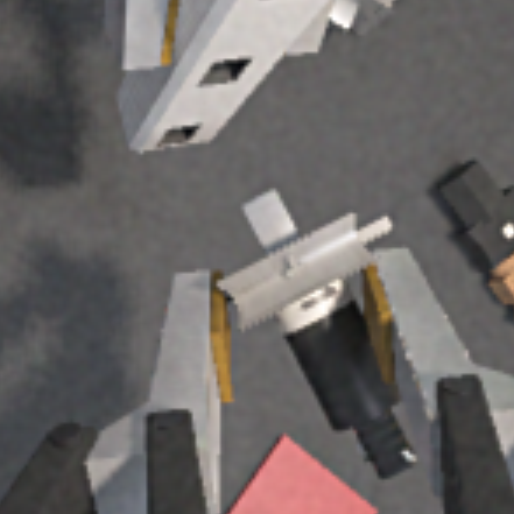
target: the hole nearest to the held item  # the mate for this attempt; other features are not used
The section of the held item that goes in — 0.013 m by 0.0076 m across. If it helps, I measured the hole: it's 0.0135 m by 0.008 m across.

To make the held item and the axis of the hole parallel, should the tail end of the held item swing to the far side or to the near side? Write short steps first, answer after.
If it were straight, the held item would be seen about 80° from end-on
It's seen about 86° from end-on
Its tail end leans 86 - 80 = 6° to the far side, so its tip points to the near side
So: Near side

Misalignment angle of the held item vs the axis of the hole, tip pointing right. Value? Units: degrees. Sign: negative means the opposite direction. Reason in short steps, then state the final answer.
Tip at (258, 199)
50 mm back along its center line: (371, 416)
If it were straight, that would be at (319, 440)
The difference has a component of 56.2 px right
At about 4.96 px/mm, that's 56.2 / 4.96 = 11.3 mm
Its tail end leans asin(11.3 / 50) = 13° that way, so its tip points left
So: -13

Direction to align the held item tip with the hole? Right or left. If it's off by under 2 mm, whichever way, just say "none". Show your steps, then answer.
Tip at (258, 199), hole at (224, 72)
Gap along the axis ≈ 27.6 mm
Pushed straight in, it lands at (225, 71)
Its miss has a component of 1.0 px right
Scale that way ≈ 4.84 px/mm
Offset = 1.0 / 4.84 = 0.2 mm
So: none

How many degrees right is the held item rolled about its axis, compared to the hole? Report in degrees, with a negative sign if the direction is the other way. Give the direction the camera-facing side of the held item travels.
-22

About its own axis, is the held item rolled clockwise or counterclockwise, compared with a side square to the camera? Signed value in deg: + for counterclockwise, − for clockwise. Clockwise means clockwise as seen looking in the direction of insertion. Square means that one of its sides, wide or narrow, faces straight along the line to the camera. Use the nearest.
-1

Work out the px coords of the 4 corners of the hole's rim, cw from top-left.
(215, 62), (252, 57), (233, 81), (198, 86)

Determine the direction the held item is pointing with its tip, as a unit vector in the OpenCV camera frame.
[-0.46, -0.89, -0.01]

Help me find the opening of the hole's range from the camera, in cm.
20.0 cm
